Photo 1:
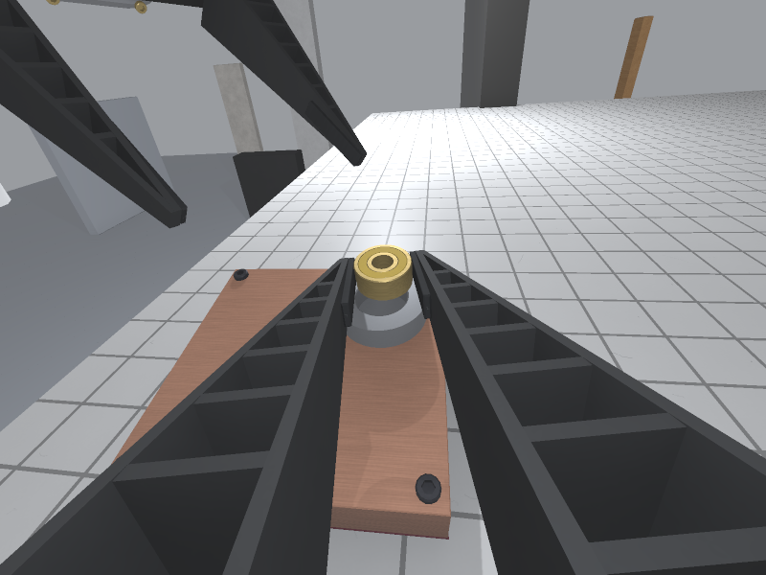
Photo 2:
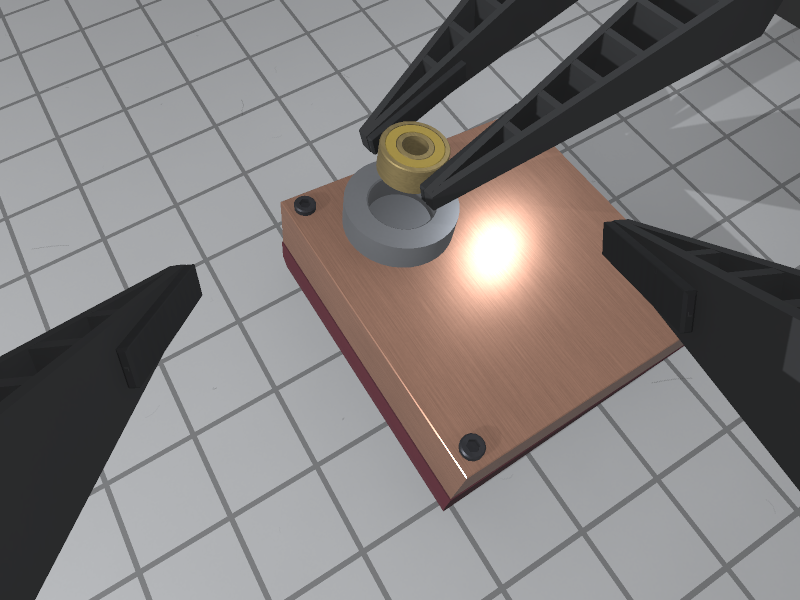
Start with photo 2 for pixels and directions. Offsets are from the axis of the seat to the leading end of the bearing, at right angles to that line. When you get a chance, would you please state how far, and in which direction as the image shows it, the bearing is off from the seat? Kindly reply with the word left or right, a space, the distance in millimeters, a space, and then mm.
right 0.6 mm
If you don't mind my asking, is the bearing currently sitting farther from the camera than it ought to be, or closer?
farther
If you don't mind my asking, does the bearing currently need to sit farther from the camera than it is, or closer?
closer
